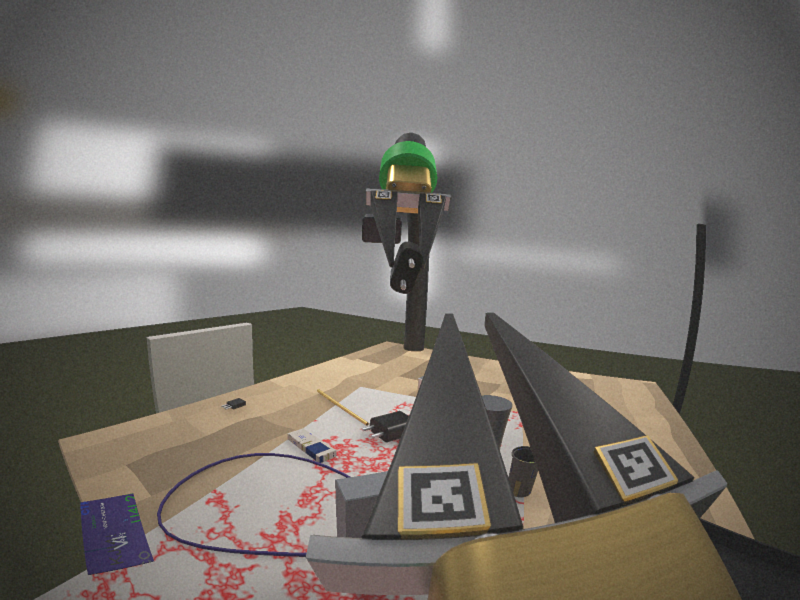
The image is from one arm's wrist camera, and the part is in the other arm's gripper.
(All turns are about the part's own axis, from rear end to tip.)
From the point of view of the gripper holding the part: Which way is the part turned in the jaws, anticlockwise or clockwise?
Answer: Anticlockwise
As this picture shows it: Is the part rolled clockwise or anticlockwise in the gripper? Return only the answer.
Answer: Clockwise
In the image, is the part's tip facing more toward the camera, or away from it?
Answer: Toward
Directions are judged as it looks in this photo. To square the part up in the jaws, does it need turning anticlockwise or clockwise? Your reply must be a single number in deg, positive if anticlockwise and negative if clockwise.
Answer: +16
